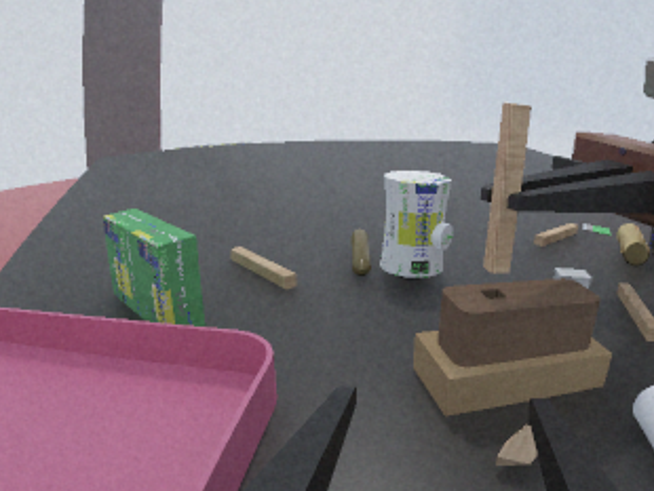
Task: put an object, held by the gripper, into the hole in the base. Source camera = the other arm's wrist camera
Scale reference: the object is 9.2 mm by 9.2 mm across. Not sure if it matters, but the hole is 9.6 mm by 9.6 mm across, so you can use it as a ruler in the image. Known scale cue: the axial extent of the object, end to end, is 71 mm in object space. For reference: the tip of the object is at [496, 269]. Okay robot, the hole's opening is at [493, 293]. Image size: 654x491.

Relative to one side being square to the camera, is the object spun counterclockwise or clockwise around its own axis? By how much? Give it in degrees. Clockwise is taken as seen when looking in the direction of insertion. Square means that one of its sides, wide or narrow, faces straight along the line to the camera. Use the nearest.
Hard to tell from this view: somewhere between 25 degrees counterclockwise and 71 degrees counterclockwise. I'd look again from closer, or from another side.
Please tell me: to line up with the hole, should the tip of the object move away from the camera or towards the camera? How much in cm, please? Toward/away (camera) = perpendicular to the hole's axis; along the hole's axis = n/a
Can't tell exactly from this view: somewhere between 0.80 cm towards and 0.30 cm away. A closer look or another angle would help.
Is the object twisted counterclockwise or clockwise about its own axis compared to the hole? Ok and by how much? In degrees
Hard to tell from this view: probably between 6 degrees clockwise and 40 degrees counterclockwise. A closer look or another angle would help.
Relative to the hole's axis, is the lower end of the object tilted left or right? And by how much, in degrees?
0 degrees
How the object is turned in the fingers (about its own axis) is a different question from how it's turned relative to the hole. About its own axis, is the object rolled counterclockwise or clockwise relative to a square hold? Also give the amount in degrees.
Hard to tell from this view: probably between 27 degrees clockwise and 20 degrees counterclockwise. A closer look or another angle would help.
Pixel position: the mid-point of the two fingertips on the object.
[497, 198]
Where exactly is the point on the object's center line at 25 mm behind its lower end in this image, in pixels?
[503, 213]
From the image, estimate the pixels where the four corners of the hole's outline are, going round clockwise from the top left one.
[478, 290], [497, 288], [507, 297], [488, 298]
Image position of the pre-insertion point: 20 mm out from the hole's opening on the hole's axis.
[499, 250]
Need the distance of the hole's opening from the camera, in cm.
23.4 cm
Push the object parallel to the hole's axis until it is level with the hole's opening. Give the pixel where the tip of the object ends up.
[492, 293]
